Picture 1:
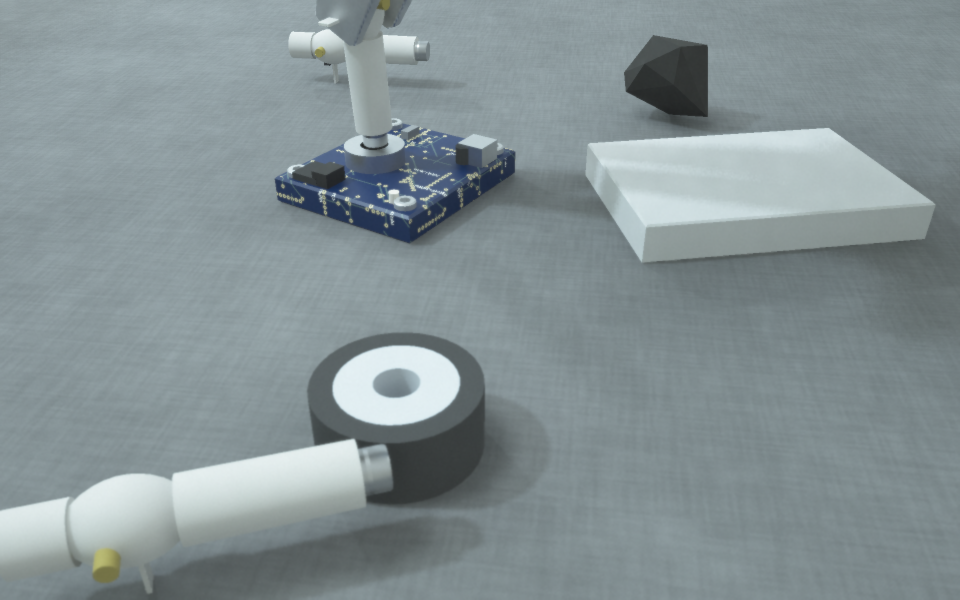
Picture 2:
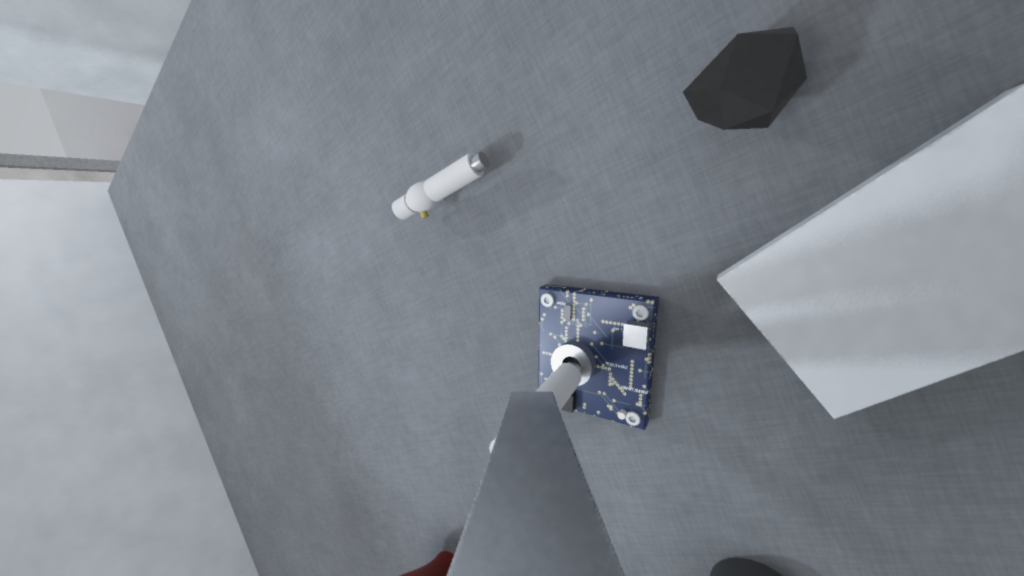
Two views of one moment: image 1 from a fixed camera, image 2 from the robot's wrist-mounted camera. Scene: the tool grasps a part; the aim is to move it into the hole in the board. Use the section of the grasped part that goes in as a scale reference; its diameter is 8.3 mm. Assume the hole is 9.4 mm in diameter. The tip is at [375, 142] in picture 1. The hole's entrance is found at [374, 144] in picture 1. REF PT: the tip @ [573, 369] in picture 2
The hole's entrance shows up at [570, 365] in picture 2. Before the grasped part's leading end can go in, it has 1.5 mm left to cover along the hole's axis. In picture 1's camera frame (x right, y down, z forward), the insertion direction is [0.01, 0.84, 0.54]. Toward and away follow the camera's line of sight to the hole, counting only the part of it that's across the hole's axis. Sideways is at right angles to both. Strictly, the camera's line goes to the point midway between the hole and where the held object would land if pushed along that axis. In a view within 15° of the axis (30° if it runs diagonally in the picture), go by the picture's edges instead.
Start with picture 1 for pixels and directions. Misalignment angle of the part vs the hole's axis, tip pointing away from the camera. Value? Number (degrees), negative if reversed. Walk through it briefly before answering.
Tip at [375, 142]
30 mm back along its center line: [364, 53]
If it were straight, that would be at [369, 51]
The difference has a component of 1.6 px nearer to the camera
At about 0.93 px/mm, that's 1.6 / 0.93 = 1.7 mm
Its tail end leans asin(1.7 / 30) = 3° that way, so its tip points further from the camera
Answer: +3

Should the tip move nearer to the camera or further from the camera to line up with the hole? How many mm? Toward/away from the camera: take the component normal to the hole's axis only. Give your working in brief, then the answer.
Picture 1: tip at [375, 142], hole at [374, 144]
Picture 2: tip at [573, 369], hole at [570, 365]
Let g be the gap along the axis, d the offset away from picture 1's camera, and s the offset to the right in picture 1
s ≈ 0.6 mm
In picture 1 it looks 0.6 mm out along the axis: 0.93 g + 0.37 d = 0.6
In picture 2 it looks 2.1 mm across the axis (down is positive): -0.98 d + 0.2 s = 2.1
Solving: g = 1.4 mm, d = -2.0 mm
Answer: Further, 2.0 mm

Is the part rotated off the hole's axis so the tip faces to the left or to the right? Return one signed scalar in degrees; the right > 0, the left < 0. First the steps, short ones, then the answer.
Tip at [375, 142]
30 mm back along its center line: [364, 53]
If it were straight, that would be at [369, 51]
The difference has a component of 4.7 px to the left
At about 3.25 px/mm, that's 4.7 / 3.25 = 1.4 mm
Its tail end leans asin(1.4 / 30) = 3° that way, so its tip points to the right
Answer: +3

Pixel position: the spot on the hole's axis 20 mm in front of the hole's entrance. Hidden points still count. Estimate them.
[369, 85]

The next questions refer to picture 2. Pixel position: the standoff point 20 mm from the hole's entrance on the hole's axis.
[553, 382]

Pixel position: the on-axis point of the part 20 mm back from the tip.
[555, 390]

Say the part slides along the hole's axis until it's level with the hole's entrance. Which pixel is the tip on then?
[574, 368]

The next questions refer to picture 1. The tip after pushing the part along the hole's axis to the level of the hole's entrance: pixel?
[376, 146]
